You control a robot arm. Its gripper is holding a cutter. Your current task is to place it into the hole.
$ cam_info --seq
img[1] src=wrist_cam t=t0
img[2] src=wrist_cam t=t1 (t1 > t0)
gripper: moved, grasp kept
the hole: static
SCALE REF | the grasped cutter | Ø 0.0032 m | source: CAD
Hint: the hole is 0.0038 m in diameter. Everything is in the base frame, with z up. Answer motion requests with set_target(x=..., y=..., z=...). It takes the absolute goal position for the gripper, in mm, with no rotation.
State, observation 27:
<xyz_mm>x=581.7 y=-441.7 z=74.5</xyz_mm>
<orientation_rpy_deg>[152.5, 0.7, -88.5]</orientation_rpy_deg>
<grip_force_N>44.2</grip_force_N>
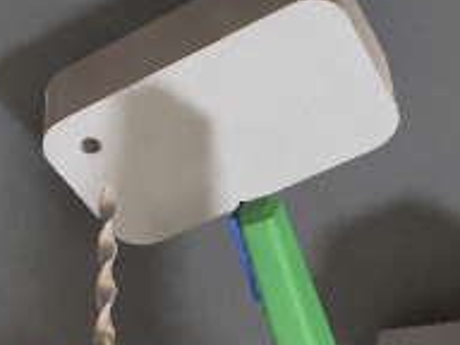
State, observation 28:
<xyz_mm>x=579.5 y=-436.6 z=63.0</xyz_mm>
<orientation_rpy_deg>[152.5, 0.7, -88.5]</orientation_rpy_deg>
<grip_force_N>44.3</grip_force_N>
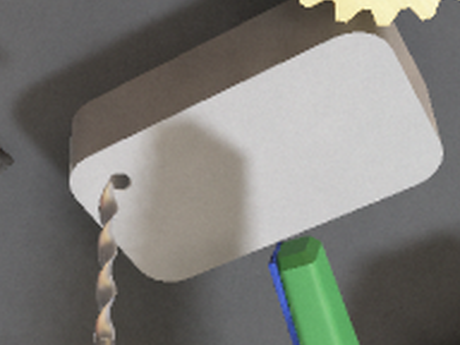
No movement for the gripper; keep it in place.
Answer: set_target(x=579.5, y=-436.6, z=63.0)
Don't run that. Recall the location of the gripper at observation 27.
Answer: x=581.7 y=-441.7 z=74.5
